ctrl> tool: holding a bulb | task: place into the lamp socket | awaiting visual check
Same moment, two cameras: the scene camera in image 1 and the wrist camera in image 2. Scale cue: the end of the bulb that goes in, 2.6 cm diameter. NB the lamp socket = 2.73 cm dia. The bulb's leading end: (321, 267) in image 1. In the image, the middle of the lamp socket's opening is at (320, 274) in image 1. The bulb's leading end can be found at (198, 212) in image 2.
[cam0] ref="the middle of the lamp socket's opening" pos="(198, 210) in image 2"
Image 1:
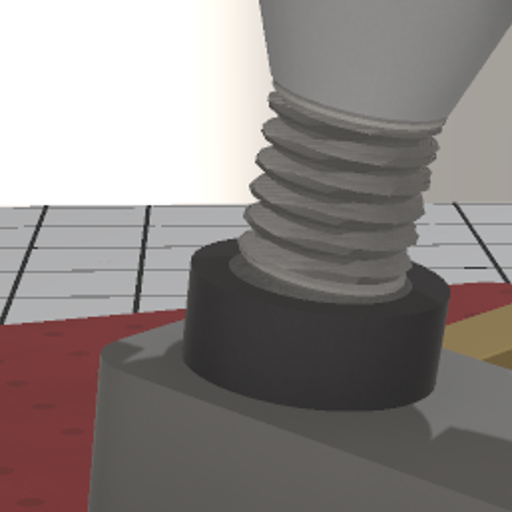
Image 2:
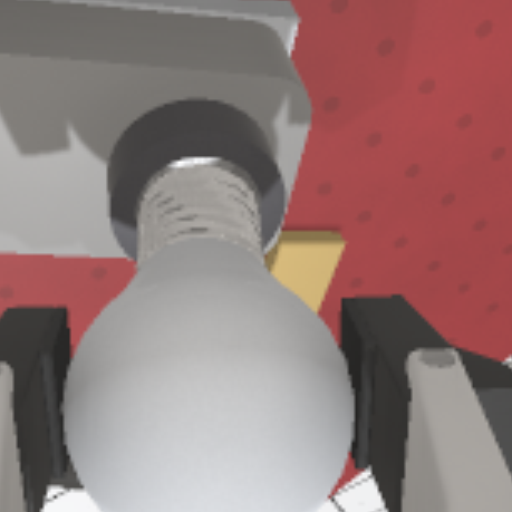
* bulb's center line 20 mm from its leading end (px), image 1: (351, 132)
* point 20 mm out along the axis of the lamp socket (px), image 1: (338, 137)
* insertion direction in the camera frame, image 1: [-0.11, 0.87, 0.48]
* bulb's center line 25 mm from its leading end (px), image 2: (201, 287)
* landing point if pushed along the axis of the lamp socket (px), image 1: (320, 275)
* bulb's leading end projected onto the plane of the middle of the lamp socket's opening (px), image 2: (197, 208)
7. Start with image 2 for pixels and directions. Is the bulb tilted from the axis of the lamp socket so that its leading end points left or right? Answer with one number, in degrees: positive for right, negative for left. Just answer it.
5
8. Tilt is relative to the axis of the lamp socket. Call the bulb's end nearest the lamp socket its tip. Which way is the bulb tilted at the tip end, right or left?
Right
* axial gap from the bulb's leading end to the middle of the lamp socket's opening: 1.3 mm
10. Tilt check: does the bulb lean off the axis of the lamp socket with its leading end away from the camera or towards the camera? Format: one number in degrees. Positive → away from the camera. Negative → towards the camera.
1
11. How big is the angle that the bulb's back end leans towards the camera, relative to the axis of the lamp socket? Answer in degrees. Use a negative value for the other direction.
1
